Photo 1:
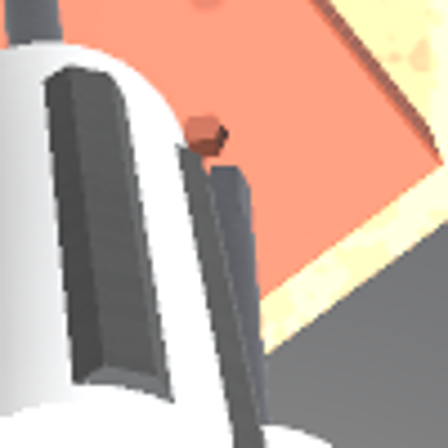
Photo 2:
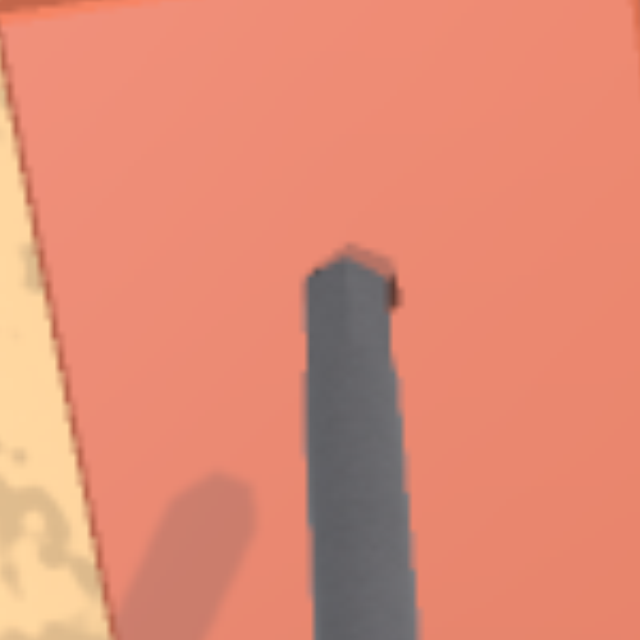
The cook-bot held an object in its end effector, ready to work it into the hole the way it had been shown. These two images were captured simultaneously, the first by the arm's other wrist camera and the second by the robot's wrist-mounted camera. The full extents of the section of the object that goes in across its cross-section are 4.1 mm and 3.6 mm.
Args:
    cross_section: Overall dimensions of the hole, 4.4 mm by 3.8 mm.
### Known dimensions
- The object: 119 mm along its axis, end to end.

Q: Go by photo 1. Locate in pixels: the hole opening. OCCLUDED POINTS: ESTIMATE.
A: (203, 137)

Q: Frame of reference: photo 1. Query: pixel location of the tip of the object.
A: (224, 184)

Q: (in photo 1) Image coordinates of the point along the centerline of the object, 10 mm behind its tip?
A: (228, 233)

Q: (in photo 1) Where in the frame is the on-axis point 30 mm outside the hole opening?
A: (233, 277)

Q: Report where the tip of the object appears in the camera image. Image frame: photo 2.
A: (345, 297)

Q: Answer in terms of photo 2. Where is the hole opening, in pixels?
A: (356, 287)

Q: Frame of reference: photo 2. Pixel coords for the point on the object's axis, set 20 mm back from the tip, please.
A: (356, 481)

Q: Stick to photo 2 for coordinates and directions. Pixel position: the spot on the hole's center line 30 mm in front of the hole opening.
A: (331, 558)

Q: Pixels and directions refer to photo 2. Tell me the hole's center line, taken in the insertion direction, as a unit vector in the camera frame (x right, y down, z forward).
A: [0.07, -0.49, 0.87]

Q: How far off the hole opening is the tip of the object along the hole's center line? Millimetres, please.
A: 6.6 mm

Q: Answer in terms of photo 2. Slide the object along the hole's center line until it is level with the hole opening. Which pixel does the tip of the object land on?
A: (350, 243)

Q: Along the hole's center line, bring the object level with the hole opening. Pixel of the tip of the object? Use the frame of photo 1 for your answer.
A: (218, 156)

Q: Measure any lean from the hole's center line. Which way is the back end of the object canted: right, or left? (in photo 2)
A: It's canted right.

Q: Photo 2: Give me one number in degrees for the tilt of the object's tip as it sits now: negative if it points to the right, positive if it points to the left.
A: +3°

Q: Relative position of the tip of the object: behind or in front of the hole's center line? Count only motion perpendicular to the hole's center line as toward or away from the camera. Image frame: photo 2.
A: In front

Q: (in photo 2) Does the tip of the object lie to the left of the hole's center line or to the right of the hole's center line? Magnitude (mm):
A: Left, 0.4 mm

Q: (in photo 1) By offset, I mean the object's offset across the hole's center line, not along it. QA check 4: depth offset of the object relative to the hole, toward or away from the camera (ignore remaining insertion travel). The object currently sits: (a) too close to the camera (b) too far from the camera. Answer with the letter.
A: b

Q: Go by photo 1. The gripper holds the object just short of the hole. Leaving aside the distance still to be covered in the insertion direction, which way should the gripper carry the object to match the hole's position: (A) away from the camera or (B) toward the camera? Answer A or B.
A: B
